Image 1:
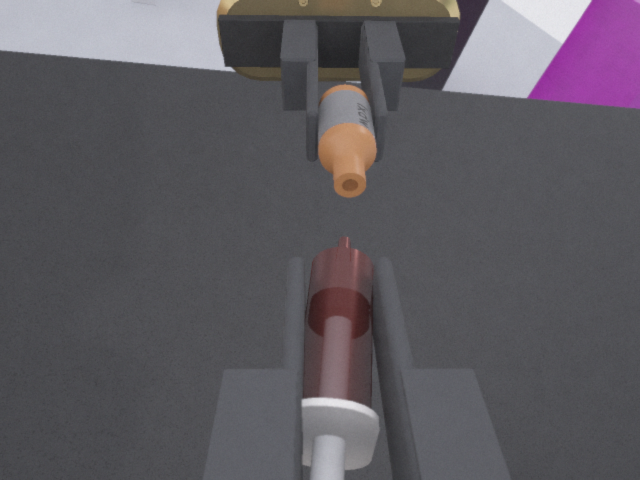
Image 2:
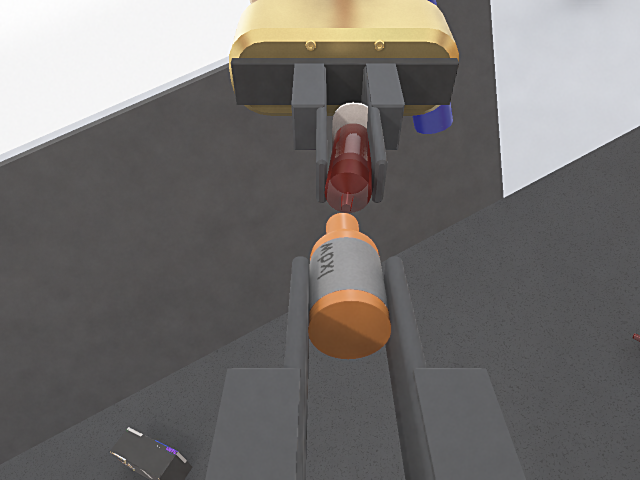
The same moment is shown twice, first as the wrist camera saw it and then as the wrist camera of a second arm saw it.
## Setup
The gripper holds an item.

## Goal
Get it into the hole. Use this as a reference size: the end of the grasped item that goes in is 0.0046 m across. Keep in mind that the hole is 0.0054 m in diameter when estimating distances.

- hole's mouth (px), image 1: (350, 185)
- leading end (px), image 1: (344, 240)
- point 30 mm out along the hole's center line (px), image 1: (355, 253)
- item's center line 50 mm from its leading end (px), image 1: (333, 392)
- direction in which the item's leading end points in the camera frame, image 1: [0.09, -0.72, 0.69]
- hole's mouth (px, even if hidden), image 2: (342, 226)
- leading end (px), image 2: (346, 208)
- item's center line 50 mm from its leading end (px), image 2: (352, 150)
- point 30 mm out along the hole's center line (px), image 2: (339, 183)
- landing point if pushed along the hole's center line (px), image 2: (349, 239)
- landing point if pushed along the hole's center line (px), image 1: (342, 197)

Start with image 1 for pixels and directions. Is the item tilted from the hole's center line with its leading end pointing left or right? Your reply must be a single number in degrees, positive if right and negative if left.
6

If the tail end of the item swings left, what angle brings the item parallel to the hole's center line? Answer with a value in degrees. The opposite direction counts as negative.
-6

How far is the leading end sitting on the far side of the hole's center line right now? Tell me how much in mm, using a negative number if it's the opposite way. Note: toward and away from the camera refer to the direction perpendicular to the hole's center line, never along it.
5.0

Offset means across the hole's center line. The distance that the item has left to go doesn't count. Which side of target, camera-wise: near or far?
Far.

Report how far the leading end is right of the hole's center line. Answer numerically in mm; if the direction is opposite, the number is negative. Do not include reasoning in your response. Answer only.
-3.0

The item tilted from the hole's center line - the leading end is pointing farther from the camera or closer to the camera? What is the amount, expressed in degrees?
farther, 1°
